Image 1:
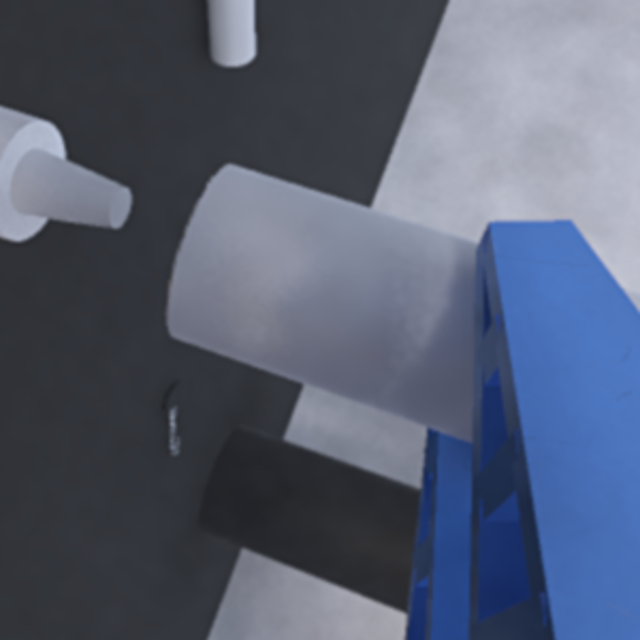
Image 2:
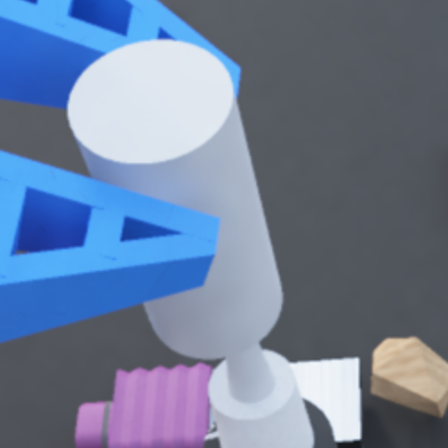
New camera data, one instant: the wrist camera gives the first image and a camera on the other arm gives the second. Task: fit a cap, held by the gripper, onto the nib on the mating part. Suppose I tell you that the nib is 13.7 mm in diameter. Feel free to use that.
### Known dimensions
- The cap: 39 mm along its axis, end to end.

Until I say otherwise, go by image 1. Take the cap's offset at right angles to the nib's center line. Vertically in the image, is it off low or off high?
Low

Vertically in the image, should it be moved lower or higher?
Higher

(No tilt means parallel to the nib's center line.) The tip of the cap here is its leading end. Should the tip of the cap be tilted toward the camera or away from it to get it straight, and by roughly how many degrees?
Away from the camera, 6°

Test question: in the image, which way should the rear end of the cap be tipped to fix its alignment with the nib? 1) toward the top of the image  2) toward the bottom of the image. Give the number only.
1

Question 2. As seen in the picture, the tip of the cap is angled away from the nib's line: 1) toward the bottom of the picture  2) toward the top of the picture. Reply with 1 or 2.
2

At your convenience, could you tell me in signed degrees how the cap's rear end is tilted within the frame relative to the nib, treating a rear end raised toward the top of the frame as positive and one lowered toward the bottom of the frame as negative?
-2°
